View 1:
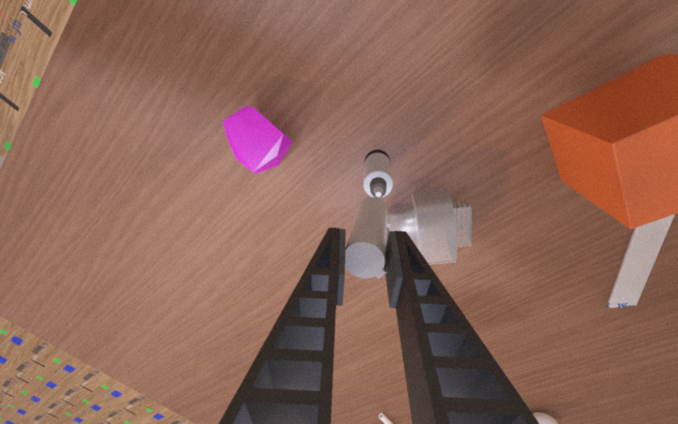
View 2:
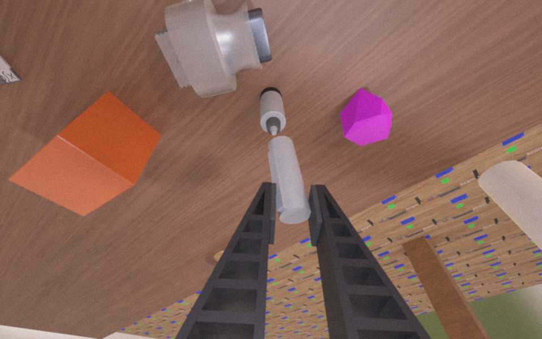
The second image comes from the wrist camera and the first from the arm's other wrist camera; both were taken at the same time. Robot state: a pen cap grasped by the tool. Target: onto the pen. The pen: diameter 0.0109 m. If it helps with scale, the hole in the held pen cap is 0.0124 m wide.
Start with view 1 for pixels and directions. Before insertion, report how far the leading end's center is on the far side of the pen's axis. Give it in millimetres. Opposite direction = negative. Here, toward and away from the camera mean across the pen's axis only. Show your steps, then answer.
View 1: leading end at [372, 210], pen at [378, 194]
View 2: leading end at [280, 145], pen at [274, 133]
Let g be the gap along the axis, d the offset away from view 1's camera, and s the offset to the right in view 1
s ≈ -3.4 mm
In view 1 it looks 8.6 mm out along the axis: 0.44 g + 0.9 d + 0.02 s = 8.6
In view 2 it looks 7.8 mm out along the axis: 0.55 g - 0.83 d = 7.8
Solving: g = 16.5 mm, d = 1.6 mm
So: 1.6
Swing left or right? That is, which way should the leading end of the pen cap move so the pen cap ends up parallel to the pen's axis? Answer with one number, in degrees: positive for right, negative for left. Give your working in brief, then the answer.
Leading end at [372, 210]
50 mm back along its center line: [363, 259]
If it were straight, that would be at [372, 272]
The difference has a component of 8.6 px left
At about 2.57 px/mm, that's 8.6 / 2.57 = 3.3 mm
Its tail end leans asin(3.3 / 50) = 4° that way, so its leading end points right
So: -4
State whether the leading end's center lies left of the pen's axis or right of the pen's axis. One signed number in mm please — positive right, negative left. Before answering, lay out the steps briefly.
Leading end at [372, 210], pen at [378, 194]
Gap along the axis ≈ 16.5 mm
Pushed straight on, it lands at [372, 197]
Its miss has a component of 5.8 px left
Scale that way ≈ 1.7 px/mm
Offset = 5.8 / 1.7 = 3.4 mm
So: -3.4
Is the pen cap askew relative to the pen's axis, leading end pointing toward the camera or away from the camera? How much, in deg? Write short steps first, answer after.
Leading end at [372, 210]
50 mm back along its center line: [363, 259]
If it were straight, that would be at [372, 272]
The difference has a component of 12.6 px toward the camera
At about 2.0 px/mm, that's 12.6 / 2.0 = 6.3 mm
Its tail end leans asin(6.3 / 50) = 7° that way, so its leading end points away from the camera
So: Away, 7°
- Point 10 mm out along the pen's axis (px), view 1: [378, 202]
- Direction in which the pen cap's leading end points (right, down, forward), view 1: [0.17, -0.37, 0.91]
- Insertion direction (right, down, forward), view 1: [0.10, -0.49, 0.87]
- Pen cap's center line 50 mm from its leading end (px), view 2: [295, 214]
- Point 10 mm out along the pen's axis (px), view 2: [274, 141]
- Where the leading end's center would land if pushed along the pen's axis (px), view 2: [278, 131]
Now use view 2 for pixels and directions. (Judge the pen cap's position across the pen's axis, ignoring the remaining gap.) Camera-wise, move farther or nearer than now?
Farther
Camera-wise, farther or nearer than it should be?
Nearer
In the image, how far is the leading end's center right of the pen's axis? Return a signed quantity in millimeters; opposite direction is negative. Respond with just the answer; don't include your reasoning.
3.4
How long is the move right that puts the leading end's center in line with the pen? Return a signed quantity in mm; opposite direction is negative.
-3.4
